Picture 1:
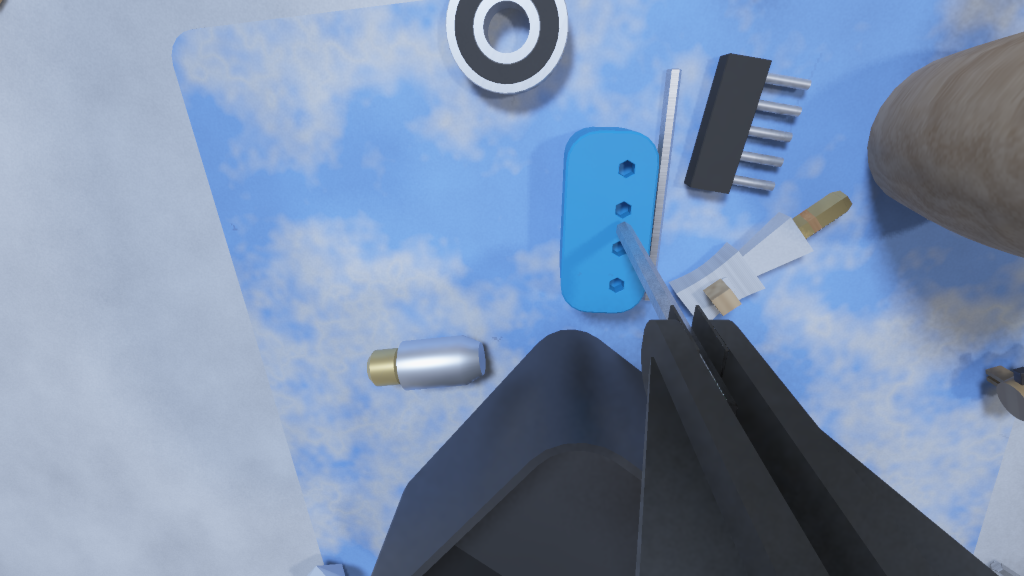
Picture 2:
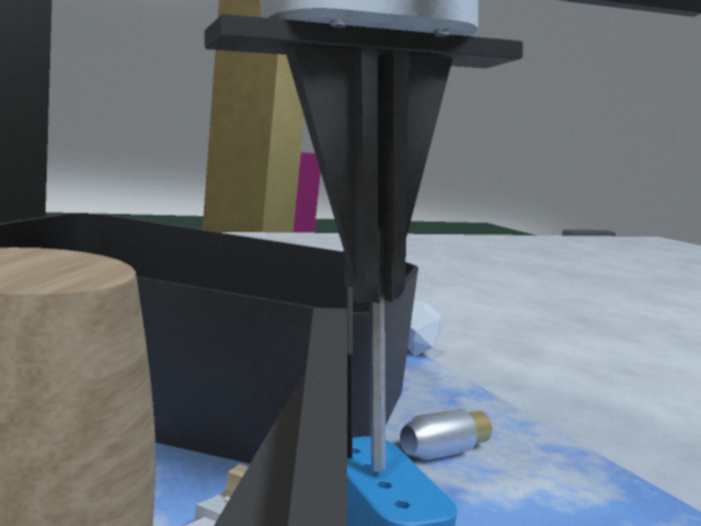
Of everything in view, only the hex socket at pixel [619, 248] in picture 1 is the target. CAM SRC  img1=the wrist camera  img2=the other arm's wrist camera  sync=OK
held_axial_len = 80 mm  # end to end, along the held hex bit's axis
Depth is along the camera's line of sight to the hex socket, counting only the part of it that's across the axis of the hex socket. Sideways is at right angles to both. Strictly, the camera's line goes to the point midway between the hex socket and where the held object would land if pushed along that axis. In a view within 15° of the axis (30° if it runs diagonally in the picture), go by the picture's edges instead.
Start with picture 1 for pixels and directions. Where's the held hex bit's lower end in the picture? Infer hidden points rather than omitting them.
[623, 228]

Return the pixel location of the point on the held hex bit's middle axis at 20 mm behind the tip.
[638, 256]

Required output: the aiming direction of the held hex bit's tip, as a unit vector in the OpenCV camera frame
[0.00, -0.47, 0.88]

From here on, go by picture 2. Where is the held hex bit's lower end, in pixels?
[378, 469]

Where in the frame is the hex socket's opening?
[368, 466]

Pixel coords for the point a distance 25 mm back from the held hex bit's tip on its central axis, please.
[377, 395]

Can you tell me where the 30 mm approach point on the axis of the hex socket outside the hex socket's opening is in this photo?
[378, 383]

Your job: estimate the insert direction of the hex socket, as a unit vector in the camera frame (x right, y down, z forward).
[-0.11, 0.97, 0.19]

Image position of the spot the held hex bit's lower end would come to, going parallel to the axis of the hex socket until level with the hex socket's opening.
[377, 476]

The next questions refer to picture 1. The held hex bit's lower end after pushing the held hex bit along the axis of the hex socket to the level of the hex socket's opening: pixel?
[622, 226]

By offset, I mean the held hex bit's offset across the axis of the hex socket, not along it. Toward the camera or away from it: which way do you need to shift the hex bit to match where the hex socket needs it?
Away

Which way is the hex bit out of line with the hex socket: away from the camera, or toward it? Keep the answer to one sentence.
It is out of line toward the camera.

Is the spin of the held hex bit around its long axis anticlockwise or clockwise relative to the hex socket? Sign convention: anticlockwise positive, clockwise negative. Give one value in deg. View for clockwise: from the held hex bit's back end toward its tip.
-1.9

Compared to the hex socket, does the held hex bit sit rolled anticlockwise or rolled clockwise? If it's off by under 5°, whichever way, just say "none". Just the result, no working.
none

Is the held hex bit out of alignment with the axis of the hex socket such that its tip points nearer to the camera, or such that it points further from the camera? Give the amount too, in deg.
8.8° nearer

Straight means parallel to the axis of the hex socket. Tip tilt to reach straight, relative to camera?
8.8° away from the camera.

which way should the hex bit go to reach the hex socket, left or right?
left

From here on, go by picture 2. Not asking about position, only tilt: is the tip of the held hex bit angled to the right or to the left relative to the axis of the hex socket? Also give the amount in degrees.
7.5° right

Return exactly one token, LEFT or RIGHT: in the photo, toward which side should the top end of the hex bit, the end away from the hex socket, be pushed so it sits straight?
RIGHT

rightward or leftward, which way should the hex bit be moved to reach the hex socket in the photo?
leftward

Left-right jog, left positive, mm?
3.4 mm

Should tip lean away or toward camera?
away

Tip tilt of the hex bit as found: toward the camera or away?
As found, the tip is tilted 4.6° toward the camera.
